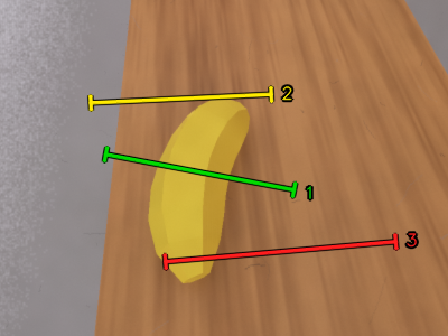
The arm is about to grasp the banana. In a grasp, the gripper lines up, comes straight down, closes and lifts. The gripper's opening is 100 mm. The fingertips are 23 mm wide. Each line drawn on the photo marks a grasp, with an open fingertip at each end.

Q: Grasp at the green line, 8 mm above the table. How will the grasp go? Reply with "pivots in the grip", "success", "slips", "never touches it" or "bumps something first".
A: success
